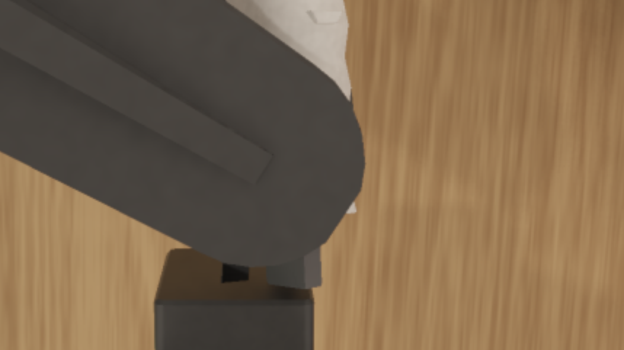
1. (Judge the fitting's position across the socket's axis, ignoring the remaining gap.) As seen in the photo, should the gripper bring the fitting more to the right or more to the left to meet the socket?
It should bring it more to the left.
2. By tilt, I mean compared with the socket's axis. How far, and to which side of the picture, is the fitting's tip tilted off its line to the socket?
3° to the right
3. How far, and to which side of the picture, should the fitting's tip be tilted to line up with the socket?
3° to the left
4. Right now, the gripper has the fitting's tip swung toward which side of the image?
Right
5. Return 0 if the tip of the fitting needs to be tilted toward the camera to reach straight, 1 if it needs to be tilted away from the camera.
1
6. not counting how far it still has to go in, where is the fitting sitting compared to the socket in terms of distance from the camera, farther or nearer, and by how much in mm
nearer, 7.2 mm
